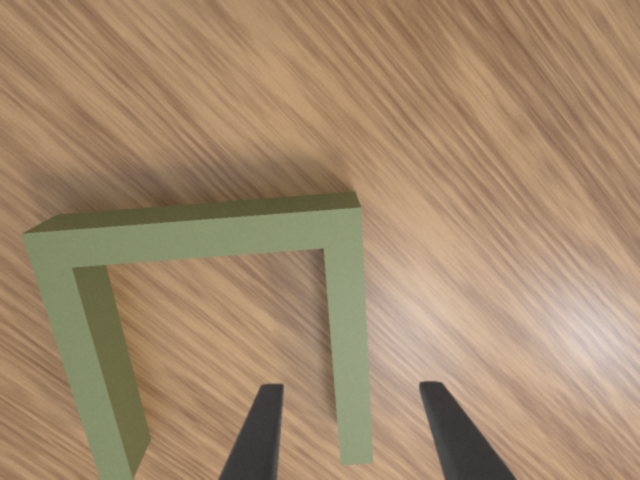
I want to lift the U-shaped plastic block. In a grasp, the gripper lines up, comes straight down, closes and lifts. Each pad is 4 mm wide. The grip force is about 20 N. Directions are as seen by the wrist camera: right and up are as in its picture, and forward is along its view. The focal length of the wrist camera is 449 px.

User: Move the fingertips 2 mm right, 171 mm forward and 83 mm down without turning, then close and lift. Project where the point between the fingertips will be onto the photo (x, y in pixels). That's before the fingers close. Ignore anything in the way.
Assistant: (337, 427)

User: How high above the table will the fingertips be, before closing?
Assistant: 5 mm

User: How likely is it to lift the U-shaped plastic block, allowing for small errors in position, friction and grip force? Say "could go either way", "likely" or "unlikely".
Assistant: could go either way
